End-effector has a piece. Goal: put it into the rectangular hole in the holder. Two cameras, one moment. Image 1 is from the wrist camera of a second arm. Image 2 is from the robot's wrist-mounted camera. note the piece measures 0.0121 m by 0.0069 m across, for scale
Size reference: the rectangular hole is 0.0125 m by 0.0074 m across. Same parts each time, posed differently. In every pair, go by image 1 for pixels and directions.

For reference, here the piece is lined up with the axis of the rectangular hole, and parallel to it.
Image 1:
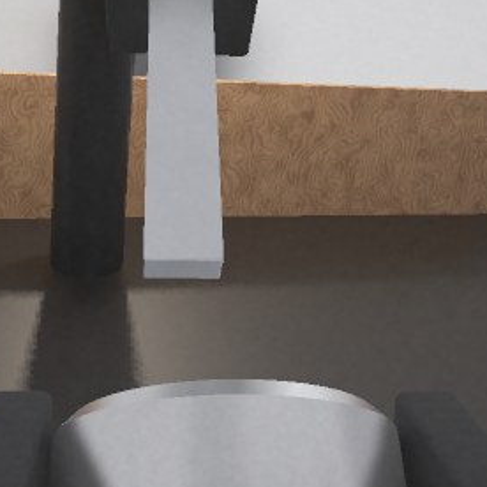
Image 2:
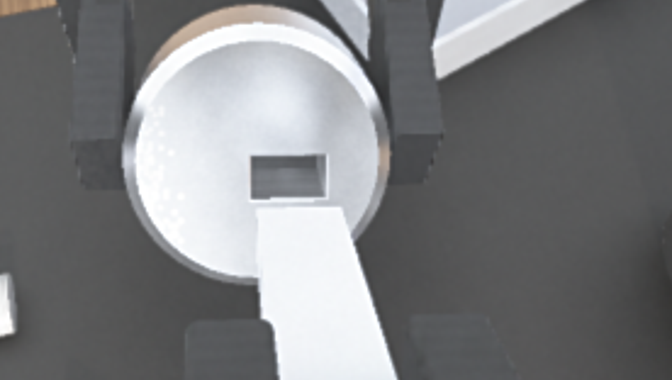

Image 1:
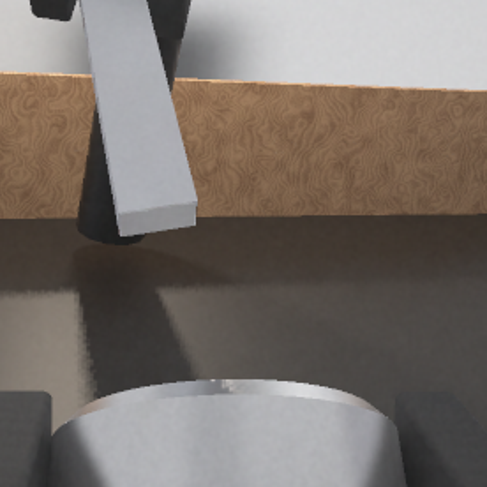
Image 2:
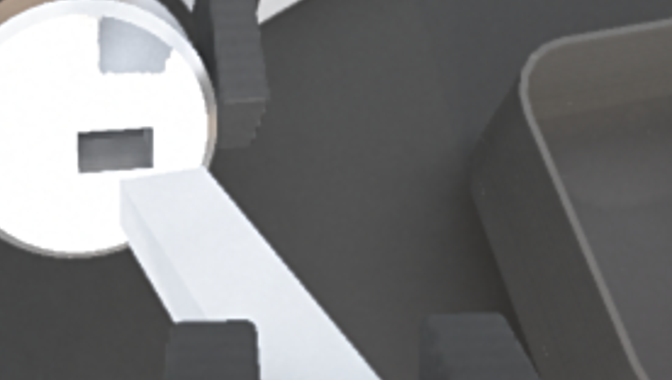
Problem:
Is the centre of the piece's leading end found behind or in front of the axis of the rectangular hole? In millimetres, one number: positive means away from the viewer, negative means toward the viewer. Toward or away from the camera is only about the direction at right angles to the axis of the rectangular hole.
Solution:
-4.5
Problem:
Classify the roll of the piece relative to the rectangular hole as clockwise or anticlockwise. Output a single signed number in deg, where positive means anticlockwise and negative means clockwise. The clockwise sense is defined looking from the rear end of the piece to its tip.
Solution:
0
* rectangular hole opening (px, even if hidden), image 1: [184, 431]
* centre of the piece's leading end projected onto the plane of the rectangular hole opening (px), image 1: [156, 422]

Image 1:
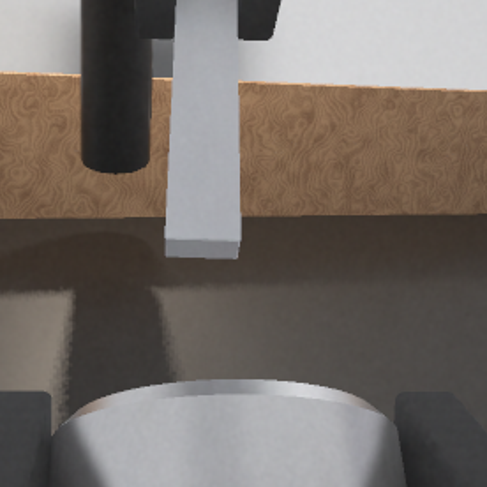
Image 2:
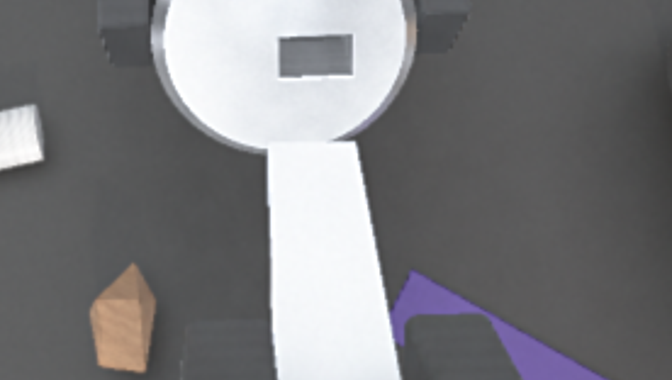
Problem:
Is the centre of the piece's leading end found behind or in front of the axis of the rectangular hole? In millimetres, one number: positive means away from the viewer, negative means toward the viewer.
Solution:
4.1
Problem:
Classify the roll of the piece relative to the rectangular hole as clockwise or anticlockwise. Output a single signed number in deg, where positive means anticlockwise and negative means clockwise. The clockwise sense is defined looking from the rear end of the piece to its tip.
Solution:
-2
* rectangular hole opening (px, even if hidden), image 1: [184, 431]
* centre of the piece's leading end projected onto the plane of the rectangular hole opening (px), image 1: [206, 438]

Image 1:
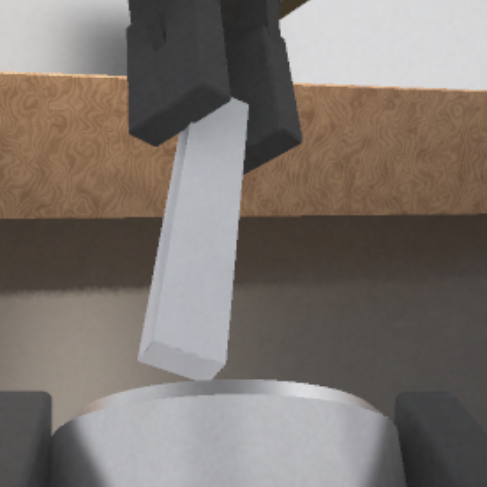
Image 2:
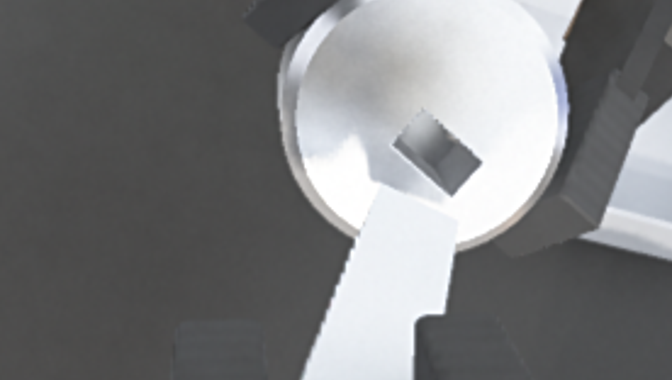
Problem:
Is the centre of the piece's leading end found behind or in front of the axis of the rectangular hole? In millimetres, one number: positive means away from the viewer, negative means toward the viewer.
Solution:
8.8
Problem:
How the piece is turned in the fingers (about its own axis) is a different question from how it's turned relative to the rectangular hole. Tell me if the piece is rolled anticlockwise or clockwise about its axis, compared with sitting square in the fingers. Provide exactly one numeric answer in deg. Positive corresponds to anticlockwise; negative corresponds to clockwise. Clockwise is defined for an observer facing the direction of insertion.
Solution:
-22
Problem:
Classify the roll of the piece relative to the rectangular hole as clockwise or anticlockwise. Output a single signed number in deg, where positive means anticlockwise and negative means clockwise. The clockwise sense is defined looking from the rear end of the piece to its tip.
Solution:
19
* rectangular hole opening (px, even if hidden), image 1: [184, 431]
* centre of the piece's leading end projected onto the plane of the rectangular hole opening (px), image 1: [181, 446]

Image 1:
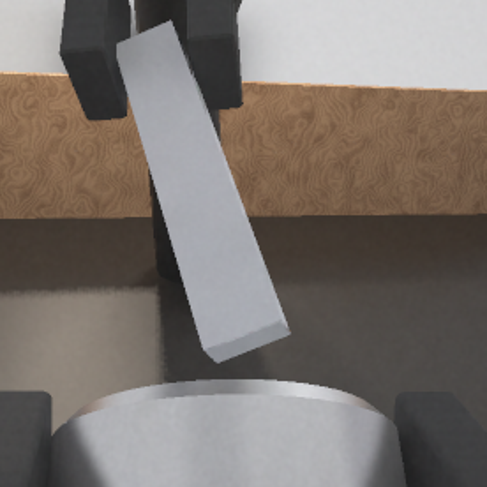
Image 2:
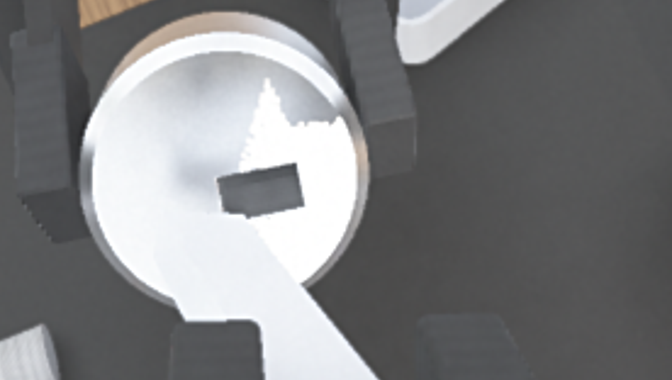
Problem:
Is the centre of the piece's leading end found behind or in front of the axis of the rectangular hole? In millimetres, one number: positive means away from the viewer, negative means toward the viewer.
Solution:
0.9
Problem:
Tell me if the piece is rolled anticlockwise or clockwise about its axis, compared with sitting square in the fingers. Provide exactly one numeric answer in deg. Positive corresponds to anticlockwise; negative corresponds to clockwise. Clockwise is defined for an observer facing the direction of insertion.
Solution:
-10
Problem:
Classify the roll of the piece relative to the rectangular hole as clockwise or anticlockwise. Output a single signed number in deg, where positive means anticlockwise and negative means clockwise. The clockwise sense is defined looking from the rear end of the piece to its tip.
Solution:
-21
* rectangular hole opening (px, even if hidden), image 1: [184, 431]
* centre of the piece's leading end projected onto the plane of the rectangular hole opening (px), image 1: [253, 431]
